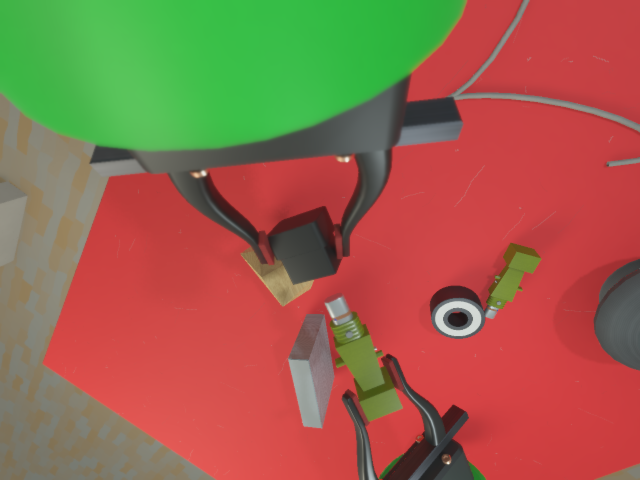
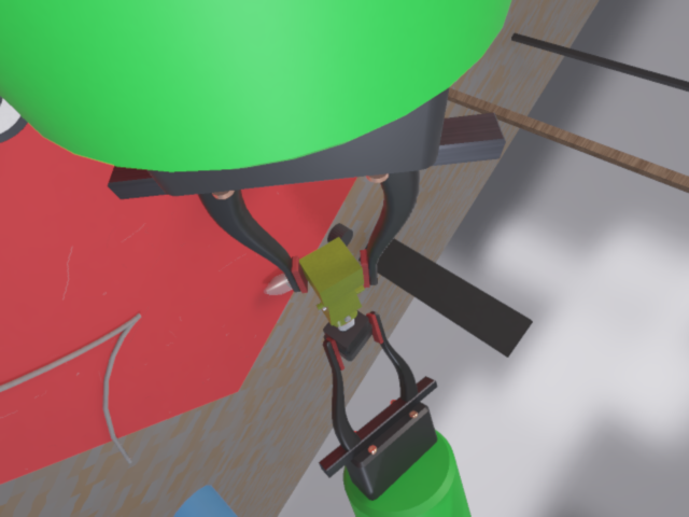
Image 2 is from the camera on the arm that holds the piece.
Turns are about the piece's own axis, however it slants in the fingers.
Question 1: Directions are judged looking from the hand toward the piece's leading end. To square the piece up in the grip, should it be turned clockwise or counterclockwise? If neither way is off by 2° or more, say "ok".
Clockwise
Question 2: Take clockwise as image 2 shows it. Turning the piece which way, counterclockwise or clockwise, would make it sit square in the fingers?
Clockwise
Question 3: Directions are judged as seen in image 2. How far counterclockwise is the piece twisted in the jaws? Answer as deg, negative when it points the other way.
29
